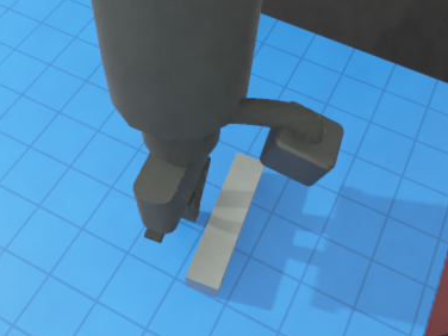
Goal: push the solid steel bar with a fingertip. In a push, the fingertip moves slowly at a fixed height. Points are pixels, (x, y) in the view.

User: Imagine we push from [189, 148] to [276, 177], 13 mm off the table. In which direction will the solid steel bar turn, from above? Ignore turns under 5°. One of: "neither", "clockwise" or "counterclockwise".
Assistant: clockwise
